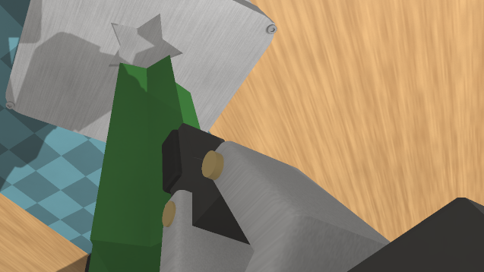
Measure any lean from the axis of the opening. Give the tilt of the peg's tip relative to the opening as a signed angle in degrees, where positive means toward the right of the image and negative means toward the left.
-2°
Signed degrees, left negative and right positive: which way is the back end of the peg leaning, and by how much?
+2°
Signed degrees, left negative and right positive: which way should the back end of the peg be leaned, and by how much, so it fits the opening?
-2°
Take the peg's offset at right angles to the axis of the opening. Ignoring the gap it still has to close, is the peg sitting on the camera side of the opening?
No
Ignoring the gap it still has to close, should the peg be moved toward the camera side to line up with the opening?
Yes
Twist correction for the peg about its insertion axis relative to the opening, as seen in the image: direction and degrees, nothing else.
counterclockwise 2°
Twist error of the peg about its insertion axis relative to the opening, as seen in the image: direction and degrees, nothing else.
clockwise 2°
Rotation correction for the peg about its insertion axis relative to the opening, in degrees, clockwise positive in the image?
-2
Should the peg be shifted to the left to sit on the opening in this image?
Yes
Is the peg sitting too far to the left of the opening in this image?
No
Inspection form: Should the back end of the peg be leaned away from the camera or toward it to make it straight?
The back end should be leaned 2° away from the camera.
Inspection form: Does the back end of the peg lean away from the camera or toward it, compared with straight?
The back end leans 2° toward the camera.
